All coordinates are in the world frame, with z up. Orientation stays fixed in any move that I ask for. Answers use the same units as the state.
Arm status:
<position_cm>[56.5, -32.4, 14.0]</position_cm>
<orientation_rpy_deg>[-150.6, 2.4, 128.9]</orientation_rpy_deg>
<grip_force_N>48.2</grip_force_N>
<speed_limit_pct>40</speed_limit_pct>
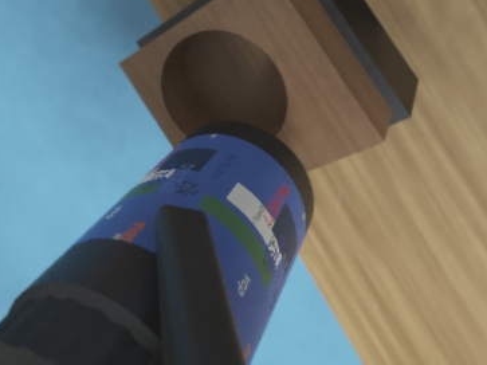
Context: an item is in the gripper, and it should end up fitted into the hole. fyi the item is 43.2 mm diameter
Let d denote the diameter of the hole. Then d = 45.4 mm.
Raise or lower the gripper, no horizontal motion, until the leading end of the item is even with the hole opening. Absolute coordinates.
[56.5, -32.4, 11.6]
